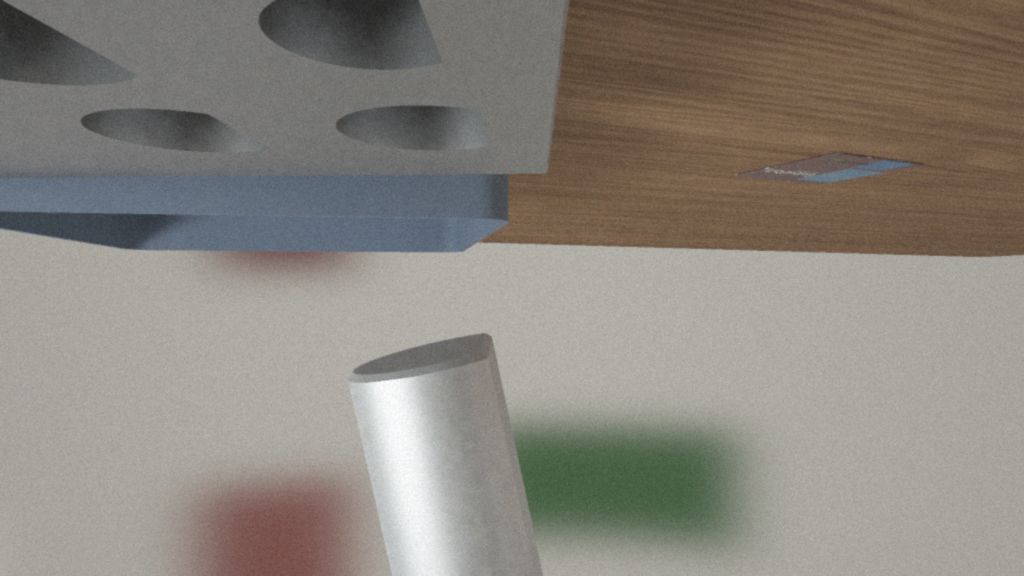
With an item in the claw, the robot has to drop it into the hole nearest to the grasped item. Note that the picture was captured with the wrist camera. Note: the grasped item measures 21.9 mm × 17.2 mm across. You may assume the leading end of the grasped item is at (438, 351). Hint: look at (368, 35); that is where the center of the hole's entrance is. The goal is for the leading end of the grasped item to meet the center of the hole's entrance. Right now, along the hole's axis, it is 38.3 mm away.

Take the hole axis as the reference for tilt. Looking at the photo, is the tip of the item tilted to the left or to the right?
To the left.

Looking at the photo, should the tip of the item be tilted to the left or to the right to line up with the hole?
To the right.

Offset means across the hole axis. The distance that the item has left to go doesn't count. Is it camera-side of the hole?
Yes.

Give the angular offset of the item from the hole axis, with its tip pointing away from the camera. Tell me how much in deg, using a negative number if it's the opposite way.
-2

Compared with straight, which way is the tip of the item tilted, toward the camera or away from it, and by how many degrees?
Toward the camera, 2°

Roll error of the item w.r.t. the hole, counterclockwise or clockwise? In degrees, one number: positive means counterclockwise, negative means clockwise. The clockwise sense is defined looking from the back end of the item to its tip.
-2

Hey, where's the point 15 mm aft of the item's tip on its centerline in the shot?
(464, 471)

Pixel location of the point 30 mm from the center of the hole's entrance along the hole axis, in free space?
(368, 282)

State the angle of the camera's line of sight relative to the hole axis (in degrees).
69

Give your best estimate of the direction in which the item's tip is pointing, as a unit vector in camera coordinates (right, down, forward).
[-0.21, -0.98, -0.06]

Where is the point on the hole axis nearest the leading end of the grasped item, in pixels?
(368, 350)

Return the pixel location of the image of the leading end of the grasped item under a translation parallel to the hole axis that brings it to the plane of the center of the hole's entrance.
(437, 32)
